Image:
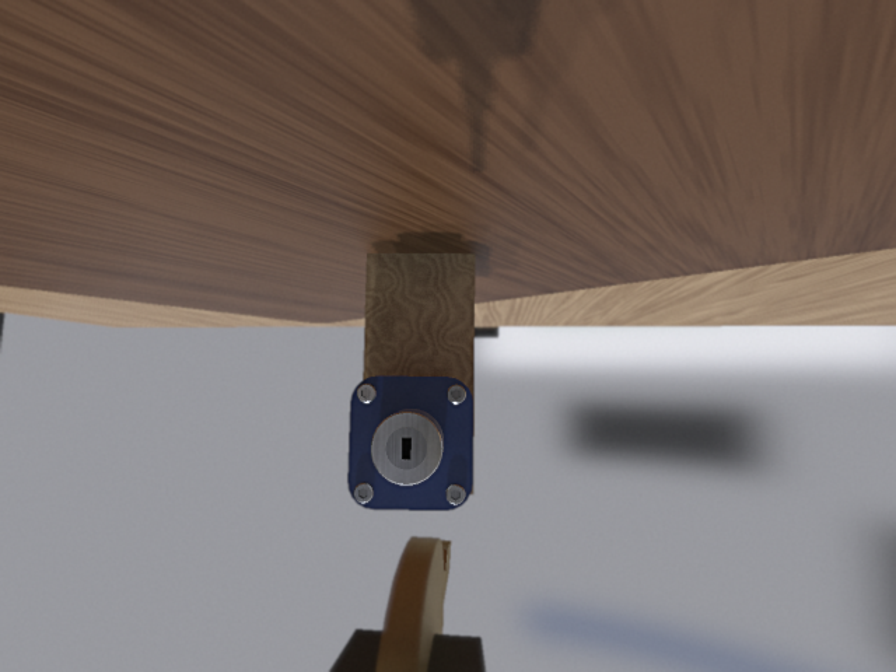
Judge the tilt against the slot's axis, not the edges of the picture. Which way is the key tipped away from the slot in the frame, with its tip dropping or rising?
rising

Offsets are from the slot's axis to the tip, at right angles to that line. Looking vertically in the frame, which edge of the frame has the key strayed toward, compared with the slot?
The bottom edge

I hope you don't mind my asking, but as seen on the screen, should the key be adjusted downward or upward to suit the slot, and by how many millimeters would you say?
Upward, 11.0 mm

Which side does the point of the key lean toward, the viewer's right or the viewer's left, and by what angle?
The viewer's right, 4°

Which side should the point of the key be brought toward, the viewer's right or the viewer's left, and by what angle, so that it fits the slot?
The viewer's left, 4°

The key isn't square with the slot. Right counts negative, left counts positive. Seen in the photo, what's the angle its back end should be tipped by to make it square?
-4°

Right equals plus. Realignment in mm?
-12.2 mm

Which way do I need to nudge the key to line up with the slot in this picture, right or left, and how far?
Left, 12.2 mm

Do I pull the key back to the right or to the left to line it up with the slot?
left
